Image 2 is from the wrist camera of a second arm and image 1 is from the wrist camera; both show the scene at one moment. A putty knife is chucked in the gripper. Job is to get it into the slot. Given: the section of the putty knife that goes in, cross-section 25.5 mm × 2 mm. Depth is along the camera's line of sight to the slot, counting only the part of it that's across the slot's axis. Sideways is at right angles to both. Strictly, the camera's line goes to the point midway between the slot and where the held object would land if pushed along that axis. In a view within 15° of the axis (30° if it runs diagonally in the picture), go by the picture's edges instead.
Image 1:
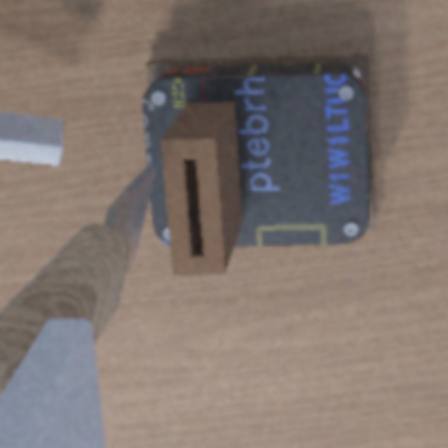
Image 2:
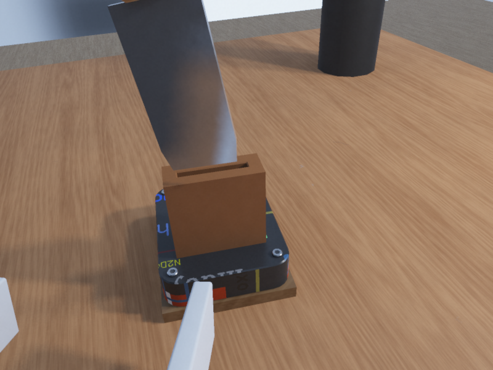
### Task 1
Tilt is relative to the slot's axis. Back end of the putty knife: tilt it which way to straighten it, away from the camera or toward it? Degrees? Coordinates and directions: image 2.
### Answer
Toward the camera, 3°

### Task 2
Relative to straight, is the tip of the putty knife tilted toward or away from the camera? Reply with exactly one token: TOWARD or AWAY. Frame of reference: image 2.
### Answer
TOWARD

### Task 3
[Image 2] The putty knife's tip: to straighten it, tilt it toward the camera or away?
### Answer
Away, by 3°.

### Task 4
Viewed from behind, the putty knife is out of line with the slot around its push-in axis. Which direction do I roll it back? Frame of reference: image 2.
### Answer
Counterclockwise

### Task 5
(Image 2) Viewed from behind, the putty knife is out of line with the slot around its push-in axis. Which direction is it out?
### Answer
Clockwise

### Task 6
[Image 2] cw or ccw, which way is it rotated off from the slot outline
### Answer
cw

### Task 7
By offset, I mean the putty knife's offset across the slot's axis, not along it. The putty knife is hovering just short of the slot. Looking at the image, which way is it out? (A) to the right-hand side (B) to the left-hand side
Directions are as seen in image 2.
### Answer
B

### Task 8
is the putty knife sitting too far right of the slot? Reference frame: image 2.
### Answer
no

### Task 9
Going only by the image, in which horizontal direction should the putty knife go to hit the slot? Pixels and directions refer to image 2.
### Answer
Rightward

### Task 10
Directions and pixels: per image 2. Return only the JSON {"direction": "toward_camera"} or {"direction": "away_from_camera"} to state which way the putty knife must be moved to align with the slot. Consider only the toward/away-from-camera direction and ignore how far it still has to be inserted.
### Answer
{"direction": "away_from_camera"}

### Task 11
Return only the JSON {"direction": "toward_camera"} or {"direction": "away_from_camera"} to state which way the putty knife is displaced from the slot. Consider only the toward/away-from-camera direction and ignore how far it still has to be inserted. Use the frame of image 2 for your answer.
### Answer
{"direction": "toward_camera"}

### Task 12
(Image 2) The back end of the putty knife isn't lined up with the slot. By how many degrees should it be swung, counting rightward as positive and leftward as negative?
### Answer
+9°

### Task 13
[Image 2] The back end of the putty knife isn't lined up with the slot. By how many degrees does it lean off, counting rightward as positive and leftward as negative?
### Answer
-9°

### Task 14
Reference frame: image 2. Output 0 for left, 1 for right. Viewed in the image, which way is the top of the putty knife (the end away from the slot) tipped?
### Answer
0
